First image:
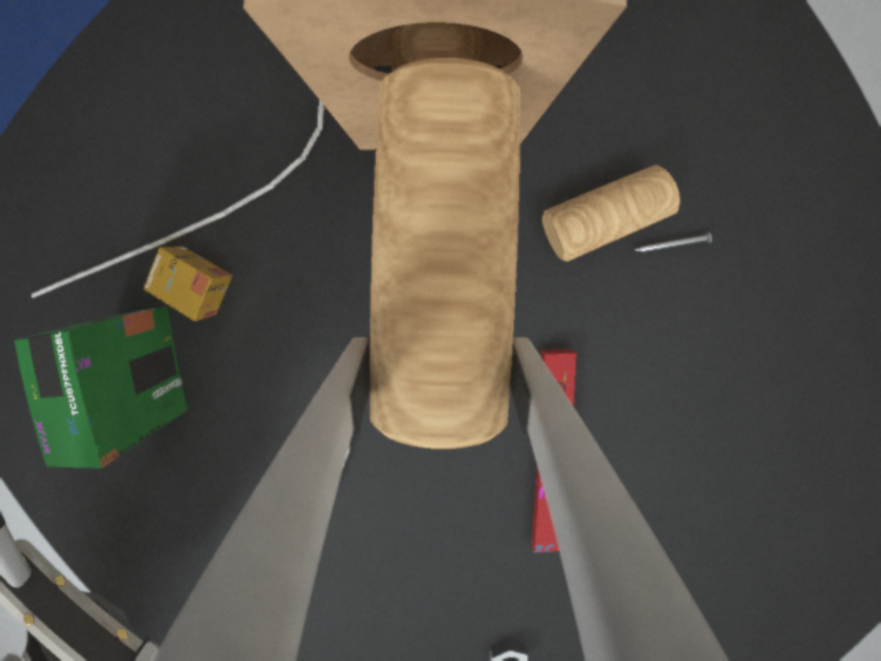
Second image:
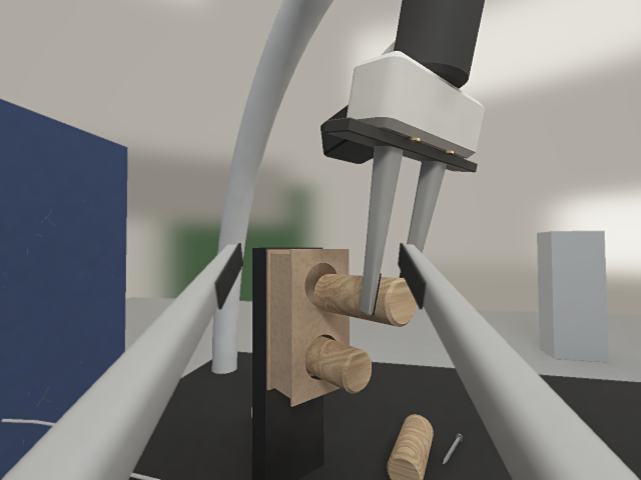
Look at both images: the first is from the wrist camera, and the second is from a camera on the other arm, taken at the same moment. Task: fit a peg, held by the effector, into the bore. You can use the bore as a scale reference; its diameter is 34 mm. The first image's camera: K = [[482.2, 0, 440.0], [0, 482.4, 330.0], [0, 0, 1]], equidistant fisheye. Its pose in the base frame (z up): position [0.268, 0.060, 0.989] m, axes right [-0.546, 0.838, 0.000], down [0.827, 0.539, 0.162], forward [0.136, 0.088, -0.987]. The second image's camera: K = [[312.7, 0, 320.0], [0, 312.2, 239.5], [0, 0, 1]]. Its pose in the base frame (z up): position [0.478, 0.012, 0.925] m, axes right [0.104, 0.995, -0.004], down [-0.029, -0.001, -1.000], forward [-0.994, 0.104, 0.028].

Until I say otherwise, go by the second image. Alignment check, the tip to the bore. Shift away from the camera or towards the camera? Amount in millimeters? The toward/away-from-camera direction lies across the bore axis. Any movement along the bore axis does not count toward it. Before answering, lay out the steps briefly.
The second image: tip at [327, 292], bore at [322, 284]
The first image: tip at [450, 81], bore at [436, 59]
Let g be the gap along the axis, d the offset away from the second image's camera, and s the offset downward in the second image
s ≈ 5.2 mm
In the second image it looks 4.7 mm out along the axis: 0.64 g + 0.77 d - 0.01 s = 4.7
In the first image it looks 4.7 mm out along the axis: 0.92 g + 0.07 d + 0.38 s = 4.7
Solving: g = 2.7 mm, d = 4.0 mm
So: towards, 4.0 mm
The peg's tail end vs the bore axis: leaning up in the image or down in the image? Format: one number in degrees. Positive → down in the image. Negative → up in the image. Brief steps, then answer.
Tip at [327, 292]
50 mm back along its center line: [375, 298]
If it were straight, that would be at [377, 300]
The difference has a component of 1.2 px up in the image
At about 1.56 px/mm, that's 1.2 / 1.56 = 0.8 mm
Its tail end leans asin(0.8 / 50) = 1° that way, so its tip points down in the image
So: -1
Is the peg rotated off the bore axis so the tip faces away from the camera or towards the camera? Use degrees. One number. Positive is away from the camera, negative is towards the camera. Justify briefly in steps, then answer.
If it were straight, the peg would be seen about 41° from end-on
It's seen about 39° from end-on
Its tail end leans 41 - 39 = 2° towards the camera, so its tip points away from the camera
So: 2
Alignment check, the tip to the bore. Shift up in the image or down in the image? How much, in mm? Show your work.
Tip at [327, 292], bore at [322, 284]
Gap along the axis ≈ 2.6 mm
Pushed straight in, it lands at [325, 291]
Its miss has a component of 6.7 px down in the image
Scale that way ≈ 1.3 px/mm
Offset = 6.7 / 1.3 = 5.2 mm
So: up, 5.2 mm
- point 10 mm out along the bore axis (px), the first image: [435, 106]
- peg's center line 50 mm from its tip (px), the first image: [442, 321]
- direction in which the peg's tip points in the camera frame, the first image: [0.03, -0.99, -0.14]
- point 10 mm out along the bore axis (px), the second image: [331, 285]
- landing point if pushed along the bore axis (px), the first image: [450, 70]
